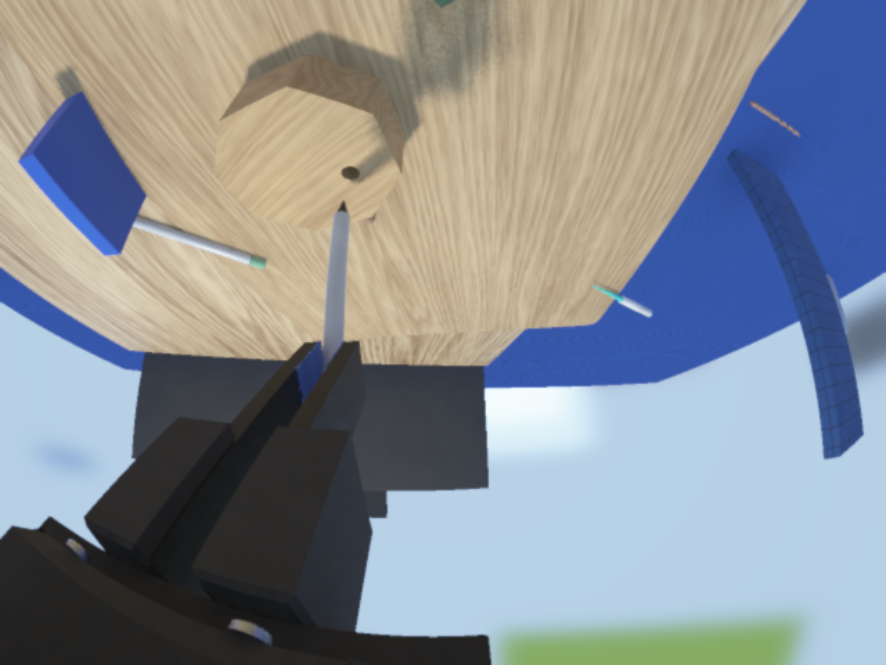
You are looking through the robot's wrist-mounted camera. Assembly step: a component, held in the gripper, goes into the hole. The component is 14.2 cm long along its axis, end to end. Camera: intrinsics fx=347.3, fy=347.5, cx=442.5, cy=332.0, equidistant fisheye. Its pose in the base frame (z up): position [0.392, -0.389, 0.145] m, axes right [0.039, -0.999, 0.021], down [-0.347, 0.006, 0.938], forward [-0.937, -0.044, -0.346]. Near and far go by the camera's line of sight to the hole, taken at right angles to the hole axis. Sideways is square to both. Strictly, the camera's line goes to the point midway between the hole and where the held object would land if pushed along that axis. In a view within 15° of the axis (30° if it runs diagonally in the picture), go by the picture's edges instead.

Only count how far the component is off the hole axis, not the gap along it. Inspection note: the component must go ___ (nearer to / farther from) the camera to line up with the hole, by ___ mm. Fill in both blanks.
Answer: Nearer to, 8.9 mm
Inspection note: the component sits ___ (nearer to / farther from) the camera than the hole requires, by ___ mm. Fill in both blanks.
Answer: Farther from, 8.9 mm
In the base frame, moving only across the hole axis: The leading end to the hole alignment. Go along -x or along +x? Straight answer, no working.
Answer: +x
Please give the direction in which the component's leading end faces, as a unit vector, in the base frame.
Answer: [-0.02, 0.06, -1.00]
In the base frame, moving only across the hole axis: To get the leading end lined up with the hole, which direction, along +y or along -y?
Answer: -y
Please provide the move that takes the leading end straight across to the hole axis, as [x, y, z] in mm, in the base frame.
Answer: [8.3, -3.3, 0.0]
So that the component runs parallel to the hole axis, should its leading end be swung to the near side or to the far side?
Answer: near side
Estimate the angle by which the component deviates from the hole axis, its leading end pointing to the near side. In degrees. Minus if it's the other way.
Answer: -2
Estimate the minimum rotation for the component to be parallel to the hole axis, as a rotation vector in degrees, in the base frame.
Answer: [-4, -1, 0]
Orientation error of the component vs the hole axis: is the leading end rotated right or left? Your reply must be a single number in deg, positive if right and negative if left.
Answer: -3
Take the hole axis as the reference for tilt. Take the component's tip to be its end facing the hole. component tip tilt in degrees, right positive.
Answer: -3
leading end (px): (343, 201)
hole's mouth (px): (350, 173)
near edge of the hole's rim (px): (351, 166)
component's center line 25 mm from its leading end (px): (339, 244)
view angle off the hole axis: 44 degrees
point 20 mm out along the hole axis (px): (344, 205)
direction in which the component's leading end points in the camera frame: [-0.08, -0.93, 0.37]
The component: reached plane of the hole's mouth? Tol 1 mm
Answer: no
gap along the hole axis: 9.8 mm
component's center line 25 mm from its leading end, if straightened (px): (336, 245)
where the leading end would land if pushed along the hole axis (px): (346, 185)
